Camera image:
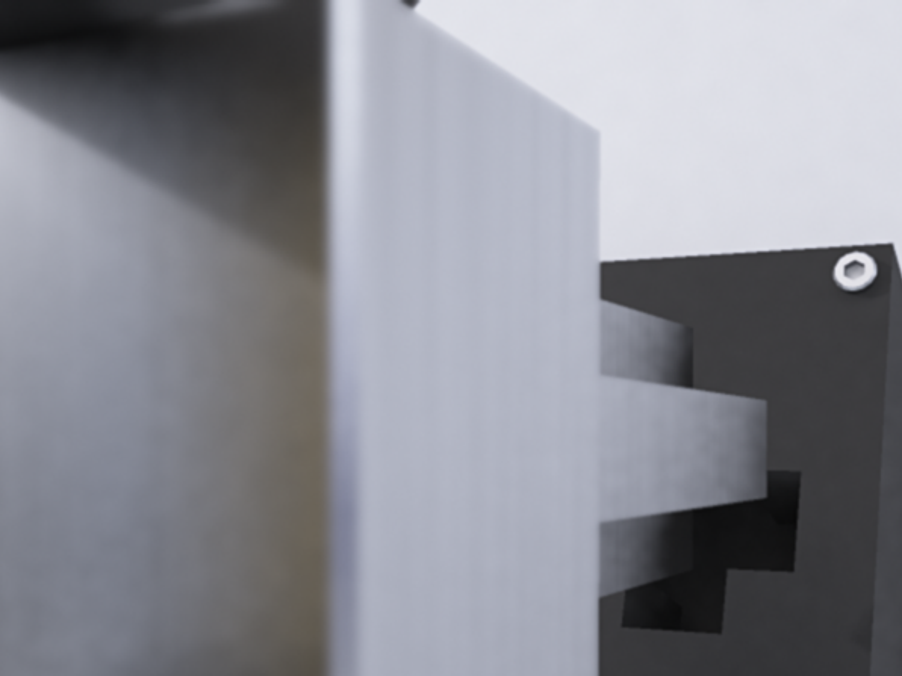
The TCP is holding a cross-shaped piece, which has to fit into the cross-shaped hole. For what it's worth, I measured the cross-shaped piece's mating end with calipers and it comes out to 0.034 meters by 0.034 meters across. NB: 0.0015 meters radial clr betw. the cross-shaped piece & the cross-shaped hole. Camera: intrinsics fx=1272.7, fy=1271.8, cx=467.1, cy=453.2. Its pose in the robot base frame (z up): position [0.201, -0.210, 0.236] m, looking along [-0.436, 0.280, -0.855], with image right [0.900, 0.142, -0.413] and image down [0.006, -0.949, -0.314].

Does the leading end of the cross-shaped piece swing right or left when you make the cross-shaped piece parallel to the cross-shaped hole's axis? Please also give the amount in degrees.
left, 3°
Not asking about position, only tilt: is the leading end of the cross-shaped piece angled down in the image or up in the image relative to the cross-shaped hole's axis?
up
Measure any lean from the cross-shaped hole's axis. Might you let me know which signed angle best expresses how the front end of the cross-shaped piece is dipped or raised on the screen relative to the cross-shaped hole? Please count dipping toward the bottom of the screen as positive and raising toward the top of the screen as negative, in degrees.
-18°
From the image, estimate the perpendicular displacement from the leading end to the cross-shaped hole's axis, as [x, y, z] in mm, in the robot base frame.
[-2.3, -2.6, 0.0]
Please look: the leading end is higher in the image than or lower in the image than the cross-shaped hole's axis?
higher
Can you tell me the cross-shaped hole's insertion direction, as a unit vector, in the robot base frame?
[0.00, 0.00, -1.00]
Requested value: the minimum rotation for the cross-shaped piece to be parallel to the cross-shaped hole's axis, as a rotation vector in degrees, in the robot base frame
[-18, 0, 0]
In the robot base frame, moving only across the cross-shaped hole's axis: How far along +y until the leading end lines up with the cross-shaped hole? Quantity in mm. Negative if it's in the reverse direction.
-3
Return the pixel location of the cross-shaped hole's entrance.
(681, 517)
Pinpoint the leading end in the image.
(647, 448)
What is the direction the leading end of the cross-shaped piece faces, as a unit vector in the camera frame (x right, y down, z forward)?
[0.44, 0.00, 0.90]
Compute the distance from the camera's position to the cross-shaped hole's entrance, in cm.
20.9 cm
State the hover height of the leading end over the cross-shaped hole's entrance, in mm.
28 mm
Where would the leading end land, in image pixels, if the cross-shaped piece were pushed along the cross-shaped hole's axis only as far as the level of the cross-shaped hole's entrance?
(697, 502)
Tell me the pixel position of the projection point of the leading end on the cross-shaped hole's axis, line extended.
(630, 465)
